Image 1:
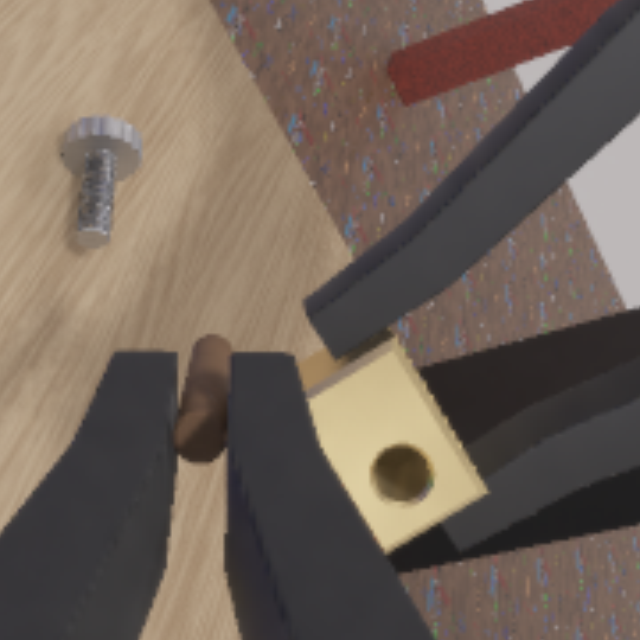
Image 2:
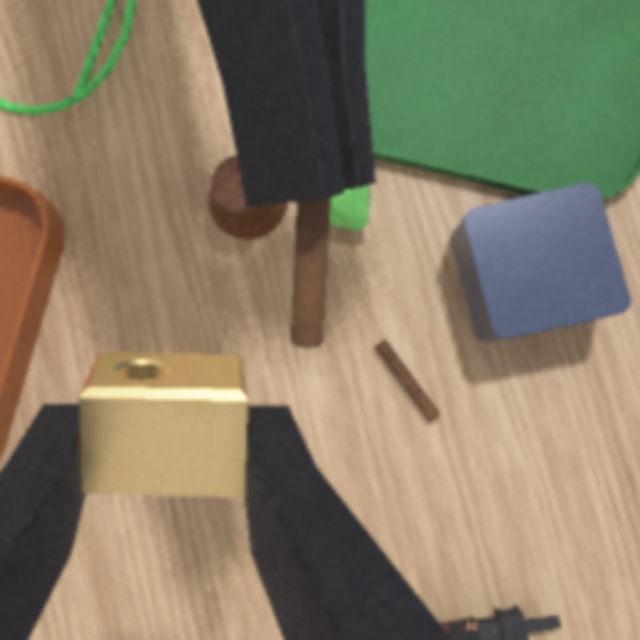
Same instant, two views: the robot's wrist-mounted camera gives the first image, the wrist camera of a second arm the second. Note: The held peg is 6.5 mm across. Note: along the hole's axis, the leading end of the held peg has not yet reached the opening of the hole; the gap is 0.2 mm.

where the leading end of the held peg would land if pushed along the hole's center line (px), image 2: [306, 343]

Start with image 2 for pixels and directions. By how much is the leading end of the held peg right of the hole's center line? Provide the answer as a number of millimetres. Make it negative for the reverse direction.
+31

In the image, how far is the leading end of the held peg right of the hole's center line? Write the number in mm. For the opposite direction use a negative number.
+31
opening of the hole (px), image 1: [402, 475]
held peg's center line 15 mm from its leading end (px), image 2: [310, 270]

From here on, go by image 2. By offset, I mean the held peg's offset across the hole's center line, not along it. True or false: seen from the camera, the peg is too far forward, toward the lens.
False

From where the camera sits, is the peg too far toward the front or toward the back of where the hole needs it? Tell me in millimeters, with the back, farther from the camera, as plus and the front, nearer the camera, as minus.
+16 mm
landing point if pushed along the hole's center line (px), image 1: [212, 354]
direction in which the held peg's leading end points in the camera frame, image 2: [-0.02, 0.96, 0.26]
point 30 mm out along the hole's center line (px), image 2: [141, 205]
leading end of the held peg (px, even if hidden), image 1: [212, 354]
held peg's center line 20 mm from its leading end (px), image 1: [207, 389]
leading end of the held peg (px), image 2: [306, 343]
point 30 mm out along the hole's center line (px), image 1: [430, 554]
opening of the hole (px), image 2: [142, 369]
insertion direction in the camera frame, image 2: [-0.02, 0.96, 0.26]
